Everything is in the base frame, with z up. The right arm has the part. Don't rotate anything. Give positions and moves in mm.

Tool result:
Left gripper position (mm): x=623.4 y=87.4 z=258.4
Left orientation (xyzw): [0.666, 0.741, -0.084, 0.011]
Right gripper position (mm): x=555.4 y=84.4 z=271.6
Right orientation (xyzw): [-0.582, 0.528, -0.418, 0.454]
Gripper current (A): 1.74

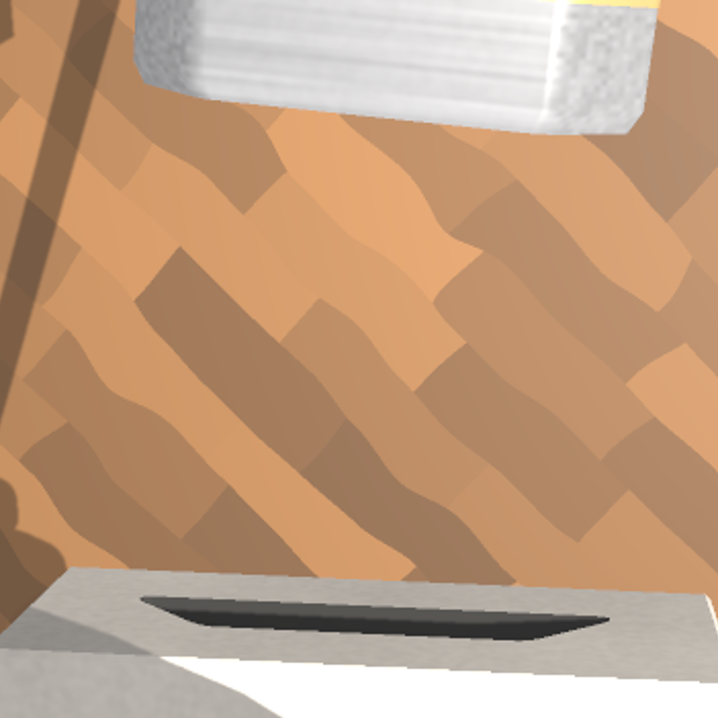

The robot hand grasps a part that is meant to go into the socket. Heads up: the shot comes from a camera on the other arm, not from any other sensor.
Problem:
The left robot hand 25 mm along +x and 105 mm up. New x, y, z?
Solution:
x=648.4 y=87.4 z=363.4
